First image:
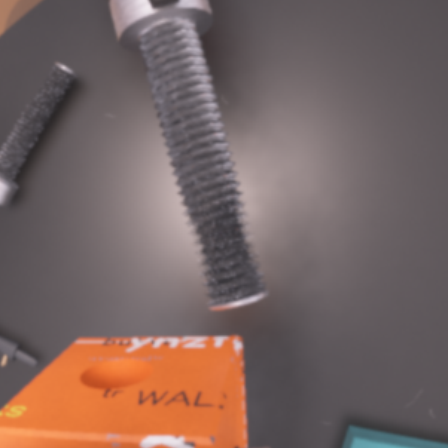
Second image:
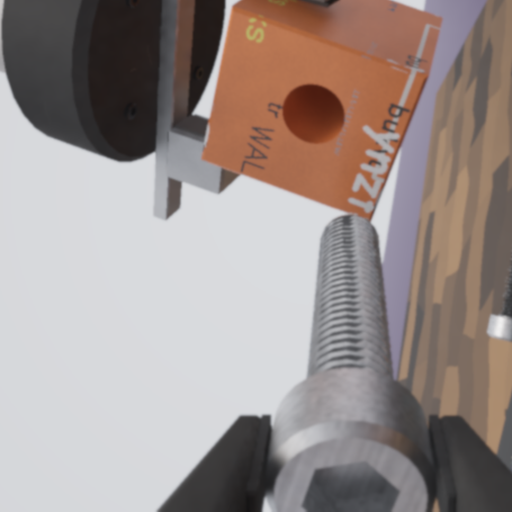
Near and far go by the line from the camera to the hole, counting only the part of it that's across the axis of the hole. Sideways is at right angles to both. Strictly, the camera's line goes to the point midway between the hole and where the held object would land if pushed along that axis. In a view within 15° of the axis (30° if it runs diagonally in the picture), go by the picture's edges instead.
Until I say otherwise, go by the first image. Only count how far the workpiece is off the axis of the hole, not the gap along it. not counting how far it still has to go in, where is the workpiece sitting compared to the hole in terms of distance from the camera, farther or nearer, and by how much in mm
farther, 13.4 mm
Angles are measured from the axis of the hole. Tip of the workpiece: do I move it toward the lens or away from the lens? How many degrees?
Away from the lens, 10.2°
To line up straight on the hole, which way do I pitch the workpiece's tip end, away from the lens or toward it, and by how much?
Away from the lens, 10.2°
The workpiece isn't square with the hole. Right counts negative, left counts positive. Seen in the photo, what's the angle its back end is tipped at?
9.8°
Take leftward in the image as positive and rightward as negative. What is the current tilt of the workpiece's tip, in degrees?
-9.8°
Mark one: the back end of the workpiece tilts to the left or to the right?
left
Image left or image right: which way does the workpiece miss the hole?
Image right
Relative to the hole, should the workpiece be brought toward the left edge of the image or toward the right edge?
It should be brought toward the left edge.
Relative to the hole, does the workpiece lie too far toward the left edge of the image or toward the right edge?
It lies too far toward the right edge.
